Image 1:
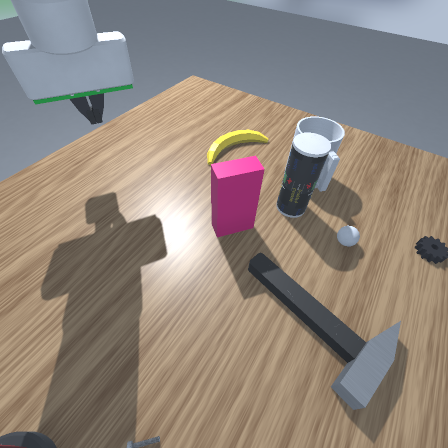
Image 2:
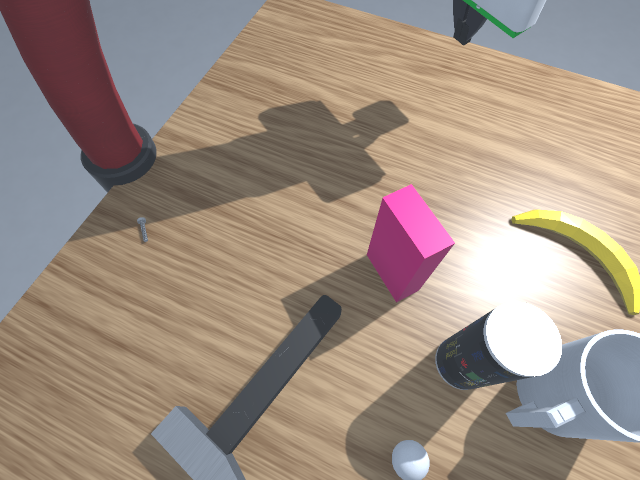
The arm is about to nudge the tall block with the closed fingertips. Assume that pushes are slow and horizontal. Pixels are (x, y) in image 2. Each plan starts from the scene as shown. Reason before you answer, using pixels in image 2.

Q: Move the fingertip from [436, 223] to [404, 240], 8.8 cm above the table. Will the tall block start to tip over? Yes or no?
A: Center of mass: [403, 249]
The push is 8.8 cm up, and the edge of the base is 1.5 cm past the center of mass.
Tipping takes table friction over about 0.2, and most tables have more.
Answer: Yes

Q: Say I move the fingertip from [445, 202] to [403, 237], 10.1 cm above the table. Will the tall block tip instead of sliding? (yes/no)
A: Center of mass: [403, 249]
The push is 10.1 cm up, and the edge of the base is 1.8 cm past the center of mass.
Tipping takes table friction over about 0.2, and most tables have more.
Answer: yes
